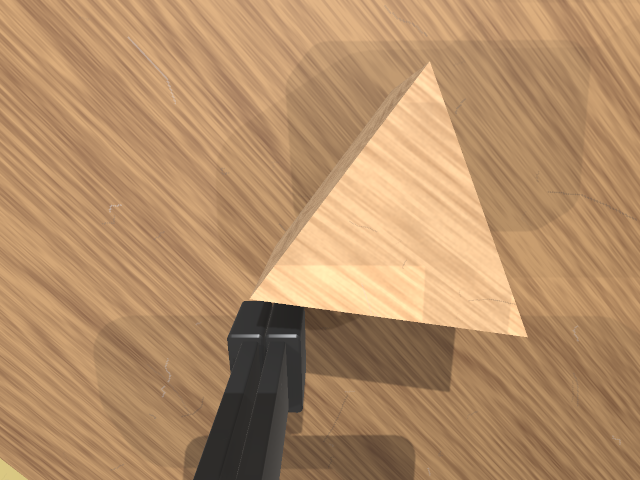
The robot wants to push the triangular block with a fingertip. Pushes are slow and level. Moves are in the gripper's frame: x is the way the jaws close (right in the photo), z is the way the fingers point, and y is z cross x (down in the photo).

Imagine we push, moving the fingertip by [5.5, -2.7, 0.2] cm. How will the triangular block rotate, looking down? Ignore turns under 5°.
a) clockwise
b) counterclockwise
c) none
b
